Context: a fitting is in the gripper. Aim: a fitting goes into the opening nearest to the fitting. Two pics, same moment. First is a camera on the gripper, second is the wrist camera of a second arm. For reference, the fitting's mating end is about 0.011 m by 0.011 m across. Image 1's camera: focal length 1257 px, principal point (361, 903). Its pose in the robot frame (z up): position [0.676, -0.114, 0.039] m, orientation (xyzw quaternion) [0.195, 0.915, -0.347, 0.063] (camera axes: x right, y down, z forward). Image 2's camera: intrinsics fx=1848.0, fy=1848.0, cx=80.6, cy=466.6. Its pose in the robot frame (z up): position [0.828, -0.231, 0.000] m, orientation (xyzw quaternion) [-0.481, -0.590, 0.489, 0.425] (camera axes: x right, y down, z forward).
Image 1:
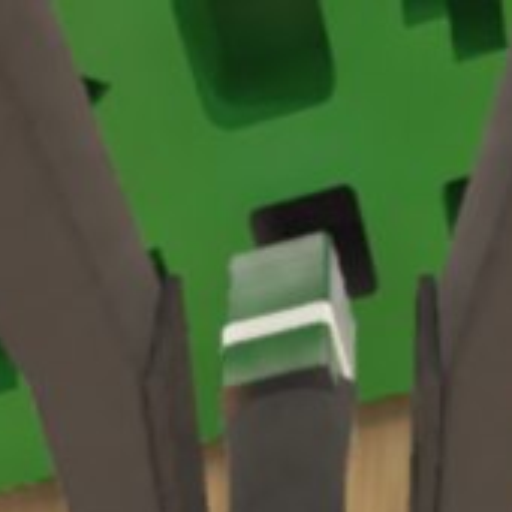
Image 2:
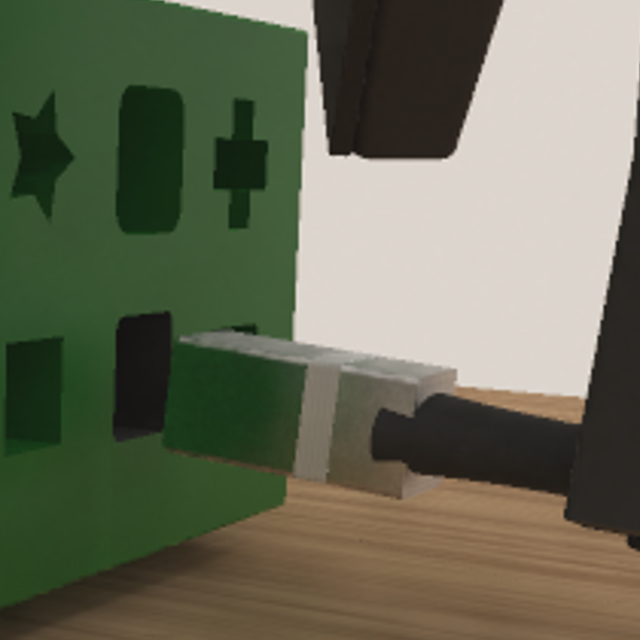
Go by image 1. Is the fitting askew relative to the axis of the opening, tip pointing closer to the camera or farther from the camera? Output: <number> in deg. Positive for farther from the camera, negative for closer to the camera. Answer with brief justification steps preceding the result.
Tip at (293, 291)
30 mm back along its center line: (287, 466)
If it were straight, that would be at (282, 442)
The difference has a component of 23.5 px farther from the camera
At about 9.72 px/mm, that's 23.5 / 9.72 = 2.4 mm
Its rear end leans asin(2.4 / 30) = 5° that way, so its tip points closer to the camera
=> -5

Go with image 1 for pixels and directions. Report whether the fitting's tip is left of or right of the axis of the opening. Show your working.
Tip at (293, 291), opening at (314, 253)
Gap along the axis ≈ 6.5 mm
Pushed straight in, it lands at (294, 263)
Its miss has a component of 18.8 px left
Scale that way ≈ 9.09 px/mm
Offset = 18.8 / 9.09 = 2.1 mm
=> Left

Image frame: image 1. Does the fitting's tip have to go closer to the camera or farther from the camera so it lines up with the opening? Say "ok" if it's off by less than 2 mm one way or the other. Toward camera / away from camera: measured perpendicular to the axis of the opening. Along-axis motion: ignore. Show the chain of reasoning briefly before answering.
Image 1: tip at (293, 291), opening at (314, 253)
Image 2: tip at (192, 388), opening at (143, 375)
Let g be the gap along the axis, d the offset away from image 1's camera, and s the offset to the right in image 1
s ≈ -2.1 mm
In image 1 it looks 3.8 mm out along the axis: 0.4 g + 0.92 d + 0.02 s = 3.8
In image 2 it looks 4.7 mm out along the axis: 0.89 g - 0.1 d + 0.44 s = 4.7
Solving: g = 6.5 mm, d = 1.4 mm
=> ok
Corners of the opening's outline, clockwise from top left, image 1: (244, 211), (353, 180), (381, 293), (278, 319)
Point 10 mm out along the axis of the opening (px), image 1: (312, 295)
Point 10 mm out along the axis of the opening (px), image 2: (236, 384)
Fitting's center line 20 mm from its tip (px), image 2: (390, 426)
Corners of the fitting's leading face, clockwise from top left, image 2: (174, 338), (222, 331), (209, 436), (161, 448)
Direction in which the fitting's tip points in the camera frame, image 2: [-0.87, -0.19, 0.46]
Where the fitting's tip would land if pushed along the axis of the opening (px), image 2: (132, 383)

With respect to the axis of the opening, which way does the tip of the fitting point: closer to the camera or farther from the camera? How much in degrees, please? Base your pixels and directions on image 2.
0°

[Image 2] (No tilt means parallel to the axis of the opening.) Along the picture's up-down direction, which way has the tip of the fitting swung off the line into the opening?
Upward

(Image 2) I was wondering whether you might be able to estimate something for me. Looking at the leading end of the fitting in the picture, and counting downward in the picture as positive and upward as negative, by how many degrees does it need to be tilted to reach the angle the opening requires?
+5°
